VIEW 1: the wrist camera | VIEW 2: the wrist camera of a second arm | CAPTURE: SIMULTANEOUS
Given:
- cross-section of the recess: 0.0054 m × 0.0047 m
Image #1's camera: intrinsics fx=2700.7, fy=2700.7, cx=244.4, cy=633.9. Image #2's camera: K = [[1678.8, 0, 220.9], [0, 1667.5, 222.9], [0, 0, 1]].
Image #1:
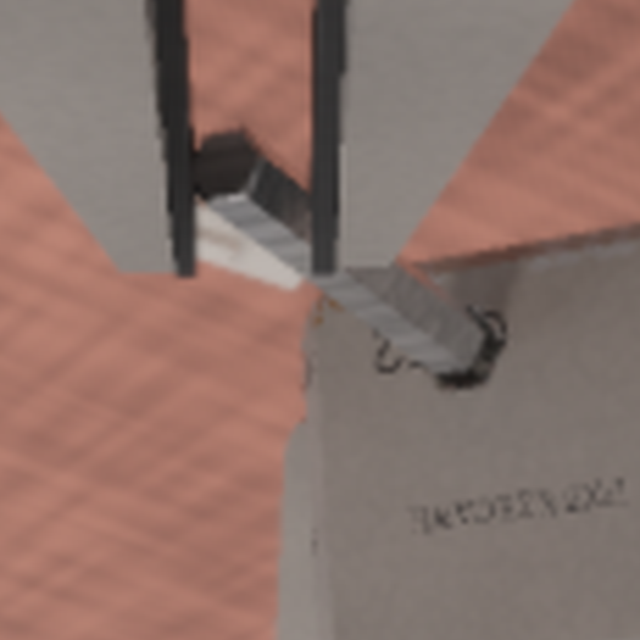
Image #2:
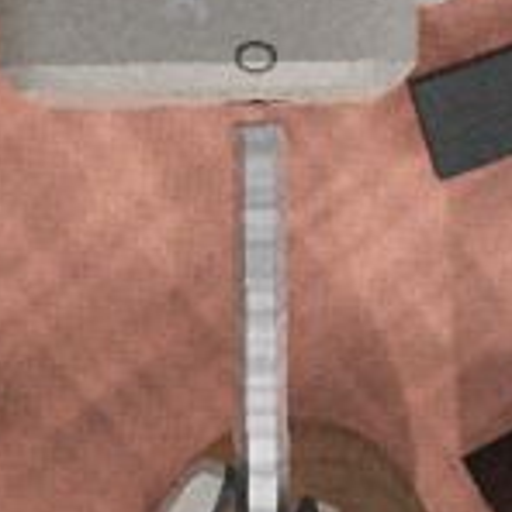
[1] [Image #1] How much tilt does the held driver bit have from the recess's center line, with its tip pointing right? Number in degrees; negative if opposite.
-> 0
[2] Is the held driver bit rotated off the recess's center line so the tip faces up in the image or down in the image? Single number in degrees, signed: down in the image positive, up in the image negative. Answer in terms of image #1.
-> 0
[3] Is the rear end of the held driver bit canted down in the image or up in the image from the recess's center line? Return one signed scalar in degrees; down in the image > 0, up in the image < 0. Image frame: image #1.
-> 0
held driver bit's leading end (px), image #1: (452, 341)
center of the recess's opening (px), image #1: (460, 348)
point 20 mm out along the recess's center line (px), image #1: (351, 262)
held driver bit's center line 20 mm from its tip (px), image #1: (341, 256)
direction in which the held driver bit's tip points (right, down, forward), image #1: [0.39, 0.15, 0.91]
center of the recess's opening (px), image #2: (257, 102)
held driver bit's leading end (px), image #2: (257, 122)
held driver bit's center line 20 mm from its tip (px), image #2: (260, 353)
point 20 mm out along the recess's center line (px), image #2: (260, 332)
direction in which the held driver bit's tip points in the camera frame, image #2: [-0.01, -1.00, -0.01]
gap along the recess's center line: 1.8 mm
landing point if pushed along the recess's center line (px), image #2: (257, 102)
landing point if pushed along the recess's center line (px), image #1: (460, 348)
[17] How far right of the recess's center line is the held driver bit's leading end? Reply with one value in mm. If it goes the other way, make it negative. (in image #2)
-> 0.0
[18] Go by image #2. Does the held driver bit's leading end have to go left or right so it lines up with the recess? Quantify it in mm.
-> 0.0 mm
